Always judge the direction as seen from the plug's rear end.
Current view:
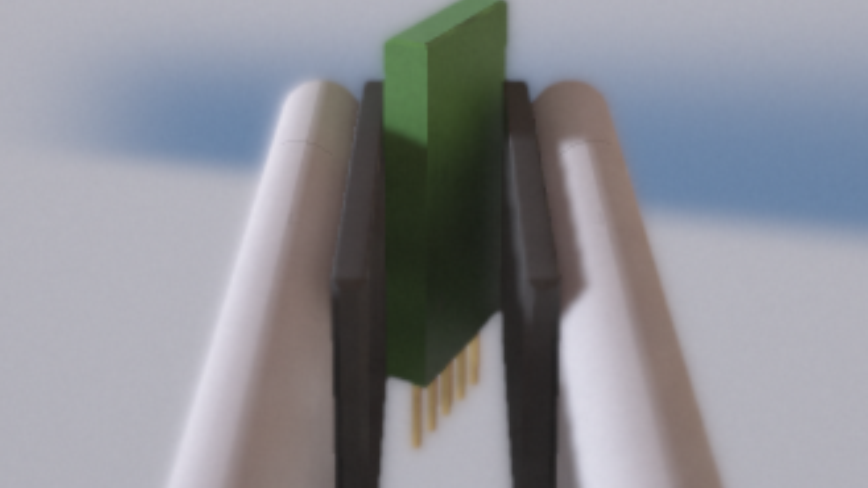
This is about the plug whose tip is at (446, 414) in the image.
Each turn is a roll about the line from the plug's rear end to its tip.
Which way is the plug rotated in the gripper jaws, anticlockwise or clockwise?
Clockwise
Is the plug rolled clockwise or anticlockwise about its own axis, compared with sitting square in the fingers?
Clockwise
